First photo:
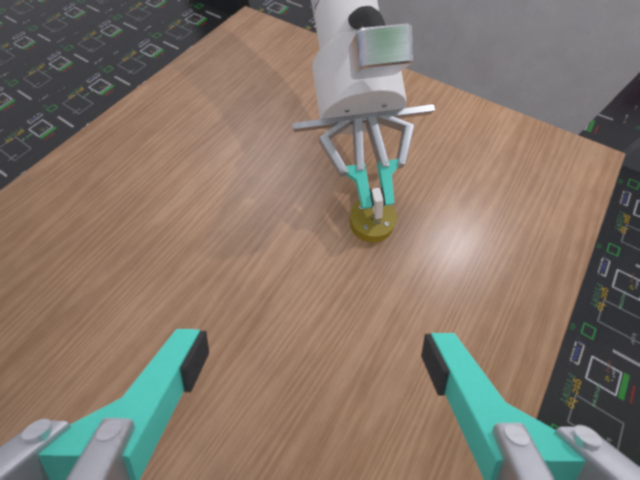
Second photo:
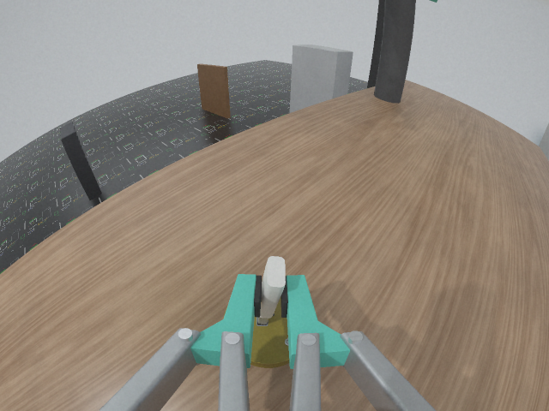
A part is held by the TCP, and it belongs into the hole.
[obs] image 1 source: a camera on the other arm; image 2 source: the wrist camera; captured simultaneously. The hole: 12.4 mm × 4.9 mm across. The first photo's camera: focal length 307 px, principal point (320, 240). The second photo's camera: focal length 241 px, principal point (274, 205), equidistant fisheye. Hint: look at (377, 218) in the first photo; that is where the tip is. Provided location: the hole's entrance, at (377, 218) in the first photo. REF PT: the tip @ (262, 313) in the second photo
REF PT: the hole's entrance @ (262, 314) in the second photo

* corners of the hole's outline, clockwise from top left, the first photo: (373, 213), (378, 212), (381, 223), (376, 223)
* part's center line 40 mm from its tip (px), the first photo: (377, 197)
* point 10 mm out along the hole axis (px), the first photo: (378, 213)
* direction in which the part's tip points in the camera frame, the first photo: [0.16, 0.40, 0.90]
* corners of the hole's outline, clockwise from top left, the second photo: (258, 303), (267, 304), (266, 325), (257, 325)
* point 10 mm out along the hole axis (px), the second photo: (262, 307)
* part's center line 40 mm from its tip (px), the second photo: (274, 277)
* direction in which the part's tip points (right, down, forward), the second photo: [-0.16, 0.73, 0.66]
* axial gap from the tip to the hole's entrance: 0.5 mm
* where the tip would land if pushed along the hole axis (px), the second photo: (262, 314)
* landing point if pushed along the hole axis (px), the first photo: (377, 218)
